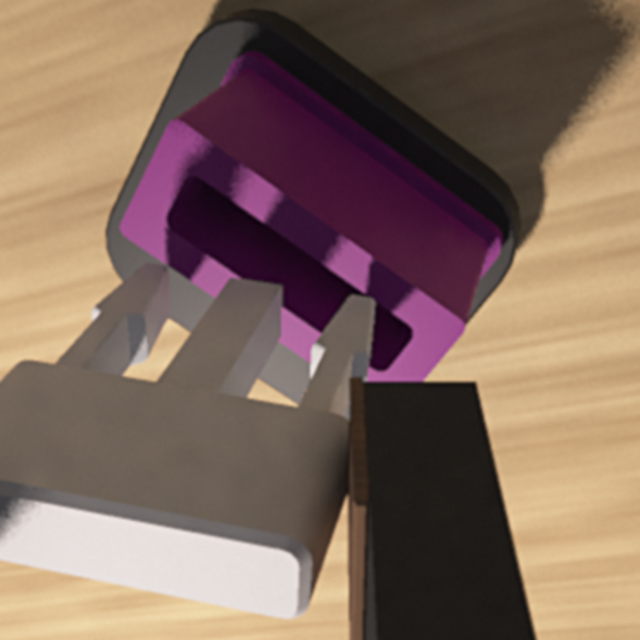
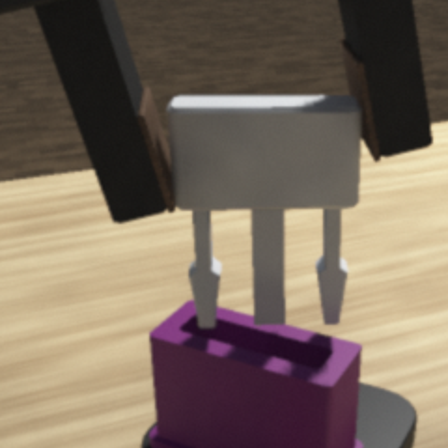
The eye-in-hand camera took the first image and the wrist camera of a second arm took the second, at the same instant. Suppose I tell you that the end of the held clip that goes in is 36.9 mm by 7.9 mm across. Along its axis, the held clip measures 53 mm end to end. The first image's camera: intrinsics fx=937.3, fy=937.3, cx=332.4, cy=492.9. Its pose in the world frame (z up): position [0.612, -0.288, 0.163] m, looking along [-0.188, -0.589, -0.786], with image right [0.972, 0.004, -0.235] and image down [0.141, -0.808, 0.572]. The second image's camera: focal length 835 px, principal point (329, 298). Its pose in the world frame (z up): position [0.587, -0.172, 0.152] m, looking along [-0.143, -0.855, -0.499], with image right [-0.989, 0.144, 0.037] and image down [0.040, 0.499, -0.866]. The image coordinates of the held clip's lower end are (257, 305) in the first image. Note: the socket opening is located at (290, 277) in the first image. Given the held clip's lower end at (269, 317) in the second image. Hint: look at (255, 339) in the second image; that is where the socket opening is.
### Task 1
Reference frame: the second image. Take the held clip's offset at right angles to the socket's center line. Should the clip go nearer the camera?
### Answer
Yes
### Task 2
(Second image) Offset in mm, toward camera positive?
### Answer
-3 mm
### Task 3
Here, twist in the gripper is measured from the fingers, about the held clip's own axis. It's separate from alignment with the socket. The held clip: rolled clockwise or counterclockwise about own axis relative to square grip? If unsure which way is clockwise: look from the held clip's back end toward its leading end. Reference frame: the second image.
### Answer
clockwise
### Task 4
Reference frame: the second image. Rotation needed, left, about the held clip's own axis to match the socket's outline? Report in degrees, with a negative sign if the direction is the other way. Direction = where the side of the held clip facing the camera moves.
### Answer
28
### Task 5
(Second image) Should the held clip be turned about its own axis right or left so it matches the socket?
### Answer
left
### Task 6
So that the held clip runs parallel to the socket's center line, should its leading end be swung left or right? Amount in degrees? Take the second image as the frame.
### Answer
left, 1°
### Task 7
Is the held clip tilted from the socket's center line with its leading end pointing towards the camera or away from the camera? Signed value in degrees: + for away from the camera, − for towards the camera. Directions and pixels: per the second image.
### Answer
-2
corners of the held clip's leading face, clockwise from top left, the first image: (143, 261), (375, 298), (370, 349), (146, 312)
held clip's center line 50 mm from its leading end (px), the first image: (115, 531)
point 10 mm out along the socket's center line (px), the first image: (269, 307)
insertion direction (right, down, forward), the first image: [0.23, -0.57, 0.79]
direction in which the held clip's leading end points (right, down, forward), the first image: [0.22, -0.60, 0.77]
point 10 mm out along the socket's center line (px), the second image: (254, 304)
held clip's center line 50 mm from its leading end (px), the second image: (265, 113)
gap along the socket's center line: 4 mm
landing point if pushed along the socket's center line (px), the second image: (269, 333)
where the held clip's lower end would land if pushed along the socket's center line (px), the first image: (266, 293)
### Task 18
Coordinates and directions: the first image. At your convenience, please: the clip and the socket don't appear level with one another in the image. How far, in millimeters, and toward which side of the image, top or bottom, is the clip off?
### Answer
Toward the bottom, 3 mm
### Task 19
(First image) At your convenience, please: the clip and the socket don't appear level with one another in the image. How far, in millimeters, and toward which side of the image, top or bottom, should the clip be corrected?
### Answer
Toward the top, 3 mm
